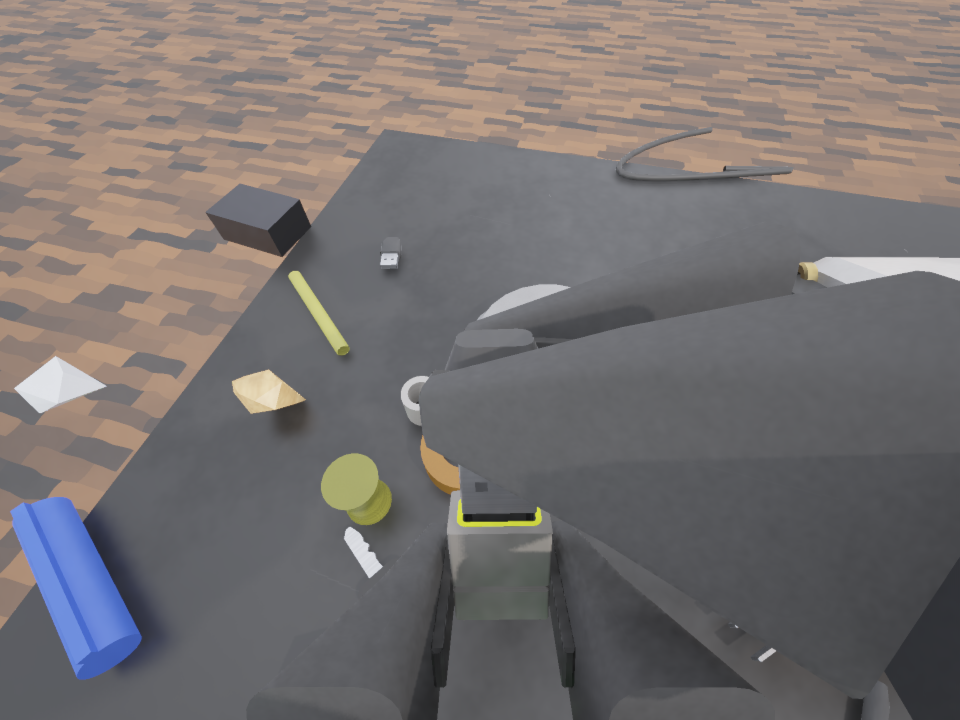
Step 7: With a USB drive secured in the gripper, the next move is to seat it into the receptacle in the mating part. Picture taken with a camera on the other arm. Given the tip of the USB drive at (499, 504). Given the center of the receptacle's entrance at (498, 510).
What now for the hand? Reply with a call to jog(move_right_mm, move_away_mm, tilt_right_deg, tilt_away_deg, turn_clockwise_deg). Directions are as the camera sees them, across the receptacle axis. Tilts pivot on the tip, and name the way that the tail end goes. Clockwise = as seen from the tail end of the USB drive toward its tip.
jog(-0.1, 3.2, 0, 0, 0)
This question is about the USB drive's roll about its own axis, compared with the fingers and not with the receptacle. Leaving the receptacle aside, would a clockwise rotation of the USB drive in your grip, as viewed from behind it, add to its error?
No
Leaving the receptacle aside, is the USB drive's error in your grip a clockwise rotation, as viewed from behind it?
No
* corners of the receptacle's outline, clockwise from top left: (463, 500), (533, 499), (536, 521), (462, 522)
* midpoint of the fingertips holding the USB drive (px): (447, 376)
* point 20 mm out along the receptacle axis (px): (496, 414)
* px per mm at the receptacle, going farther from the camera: 4.3
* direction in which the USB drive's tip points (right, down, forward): [0.04, 0.91, 0.42]
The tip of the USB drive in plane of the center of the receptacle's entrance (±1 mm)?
no
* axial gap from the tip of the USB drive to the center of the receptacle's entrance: 4.7 mm
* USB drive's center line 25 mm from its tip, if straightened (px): (495, 368)
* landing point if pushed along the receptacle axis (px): (499, 524)
